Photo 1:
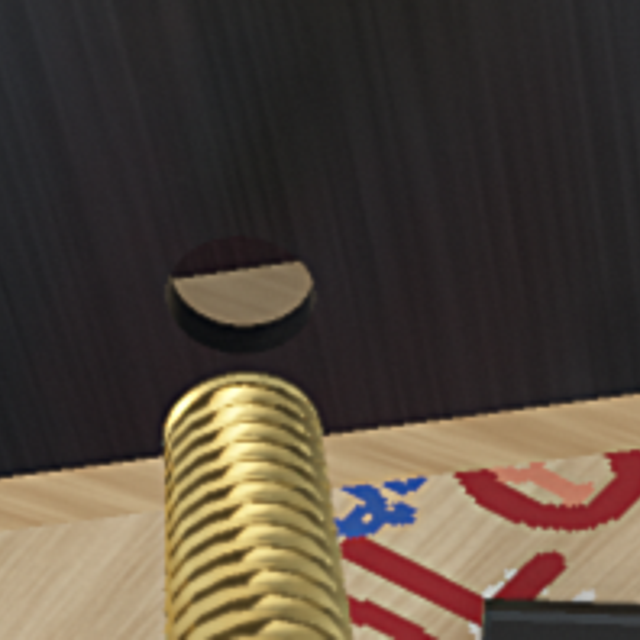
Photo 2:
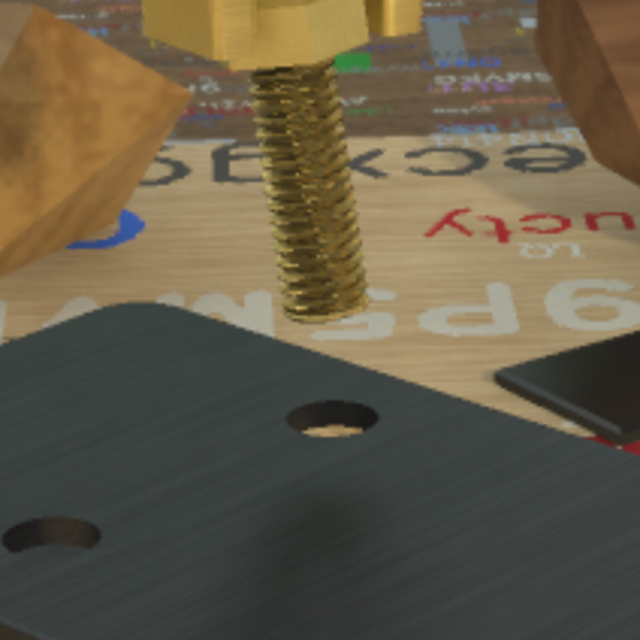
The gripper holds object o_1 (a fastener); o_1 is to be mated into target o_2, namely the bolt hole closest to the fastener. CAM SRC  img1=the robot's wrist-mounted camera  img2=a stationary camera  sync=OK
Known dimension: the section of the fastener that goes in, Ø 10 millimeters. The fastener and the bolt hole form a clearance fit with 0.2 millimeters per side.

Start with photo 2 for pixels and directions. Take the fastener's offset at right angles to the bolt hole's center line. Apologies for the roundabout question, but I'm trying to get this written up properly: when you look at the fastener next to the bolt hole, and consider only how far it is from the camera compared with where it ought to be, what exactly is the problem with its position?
It's too far from the camera
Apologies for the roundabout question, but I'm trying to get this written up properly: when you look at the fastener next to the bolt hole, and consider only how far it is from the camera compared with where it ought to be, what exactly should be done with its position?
Move it closer to the camera
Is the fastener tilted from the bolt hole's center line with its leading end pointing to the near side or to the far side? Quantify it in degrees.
near side, 2°
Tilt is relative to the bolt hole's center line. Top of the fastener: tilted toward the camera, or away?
Away
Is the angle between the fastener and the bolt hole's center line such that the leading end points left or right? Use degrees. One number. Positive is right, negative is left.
7
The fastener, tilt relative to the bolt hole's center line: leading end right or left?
right
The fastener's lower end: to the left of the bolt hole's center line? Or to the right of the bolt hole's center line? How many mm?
left, 0.3 mm
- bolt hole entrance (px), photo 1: (240, 296)
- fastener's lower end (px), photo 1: (242, 432)
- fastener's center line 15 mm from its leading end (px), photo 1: (257, 628)
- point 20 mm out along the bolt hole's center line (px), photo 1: (224, 527)
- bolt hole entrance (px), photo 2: (332, 418)
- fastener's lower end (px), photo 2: (326, 309)
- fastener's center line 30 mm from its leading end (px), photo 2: (287, 45)
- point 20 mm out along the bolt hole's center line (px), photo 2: (328, 246)
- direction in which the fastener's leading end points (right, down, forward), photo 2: [0.14, 0.96, 0.25]
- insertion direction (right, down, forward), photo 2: [0.03, 0.96, 0.29]
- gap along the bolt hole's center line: 12.6 mm
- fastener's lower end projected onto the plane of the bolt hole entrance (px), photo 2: (329, 416)
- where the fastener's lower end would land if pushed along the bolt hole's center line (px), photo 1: (250, 298)
